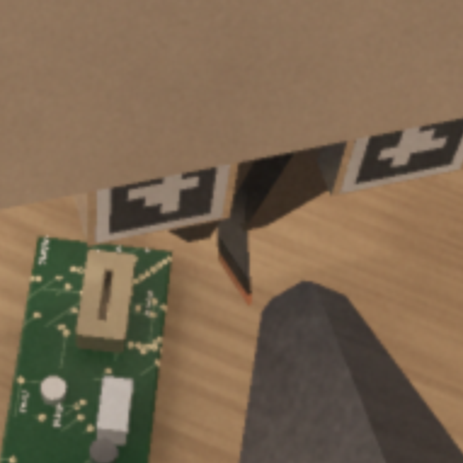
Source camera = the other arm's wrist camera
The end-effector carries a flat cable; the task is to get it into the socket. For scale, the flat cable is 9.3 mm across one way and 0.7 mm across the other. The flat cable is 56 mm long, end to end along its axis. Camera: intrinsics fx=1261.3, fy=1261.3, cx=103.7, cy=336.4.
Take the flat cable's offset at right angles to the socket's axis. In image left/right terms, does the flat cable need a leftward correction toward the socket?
Yes
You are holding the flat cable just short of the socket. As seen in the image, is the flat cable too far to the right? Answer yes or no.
Yes
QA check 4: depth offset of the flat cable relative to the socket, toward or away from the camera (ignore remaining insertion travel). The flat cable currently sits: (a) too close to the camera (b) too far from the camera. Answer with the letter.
a
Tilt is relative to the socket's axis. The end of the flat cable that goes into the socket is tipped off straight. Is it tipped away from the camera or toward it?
away
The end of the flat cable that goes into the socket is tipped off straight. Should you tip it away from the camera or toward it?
toward
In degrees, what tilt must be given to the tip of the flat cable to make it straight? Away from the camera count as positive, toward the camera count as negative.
-6.6°
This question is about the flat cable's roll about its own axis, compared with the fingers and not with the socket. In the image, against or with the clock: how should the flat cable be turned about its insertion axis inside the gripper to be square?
with the clock
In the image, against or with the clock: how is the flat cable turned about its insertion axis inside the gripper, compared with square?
against the clock
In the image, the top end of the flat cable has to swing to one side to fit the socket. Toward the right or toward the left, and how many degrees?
Toward the right, 7.2°
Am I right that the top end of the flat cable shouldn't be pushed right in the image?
No
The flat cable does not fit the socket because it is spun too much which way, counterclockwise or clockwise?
counterclockwise
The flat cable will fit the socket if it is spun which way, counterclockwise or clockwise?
clockwise
